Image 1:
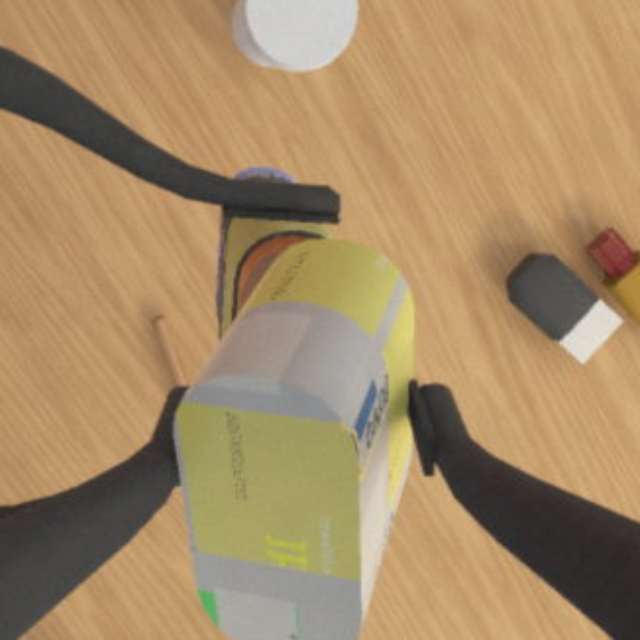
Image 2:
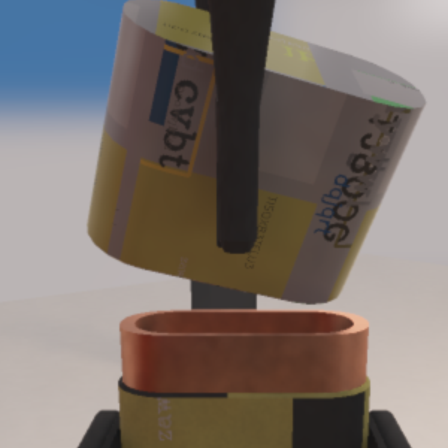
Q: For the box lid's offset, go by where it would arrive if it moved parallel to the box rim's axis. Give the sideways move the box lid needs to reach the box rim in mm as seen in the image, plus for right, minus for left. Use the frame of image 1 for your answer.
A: -7 mm
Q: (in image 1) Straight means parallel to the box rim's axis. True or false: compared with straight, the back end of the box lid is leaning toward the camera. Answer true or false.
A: false
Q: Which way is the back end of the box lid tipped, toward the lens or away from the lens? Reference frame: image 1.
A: Away from the lens
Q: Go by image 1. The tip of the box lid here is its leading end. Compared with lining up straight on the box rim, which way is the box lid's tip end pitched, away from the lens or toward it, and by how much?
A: Toward the lens, 8°
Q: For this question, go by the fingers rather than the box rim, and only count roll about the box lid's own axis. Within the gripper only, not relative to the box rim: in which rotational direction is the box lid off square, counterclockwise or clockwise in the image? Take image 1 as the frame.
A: Counterclockwise
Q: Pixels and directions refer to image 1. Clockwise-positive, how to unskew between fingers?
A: +2°
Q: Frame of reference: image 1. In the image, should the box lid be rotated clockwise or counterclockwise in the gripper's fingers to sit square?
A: clockwise
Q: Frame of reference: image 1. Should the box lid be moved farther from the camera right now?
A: Yes
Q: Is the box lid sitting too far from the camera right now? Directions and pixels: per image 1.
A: No
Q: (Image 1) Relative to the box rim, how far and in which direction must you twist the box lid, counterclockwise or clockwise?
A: Twist it 6° clockwise.
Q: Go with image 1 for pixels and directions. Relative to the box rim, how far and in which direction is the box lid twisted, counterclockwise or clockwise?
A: It's twisted 6° counterclockwise.
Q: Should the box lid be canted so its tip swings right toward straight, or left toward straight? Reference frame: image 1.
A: Left
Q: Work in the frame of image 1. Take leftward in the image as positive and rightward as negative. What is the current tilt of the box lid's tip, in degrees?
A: -26°
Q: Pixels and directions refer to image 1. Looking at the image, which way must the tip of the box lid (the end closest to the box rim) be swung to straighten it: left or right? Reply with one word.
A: left
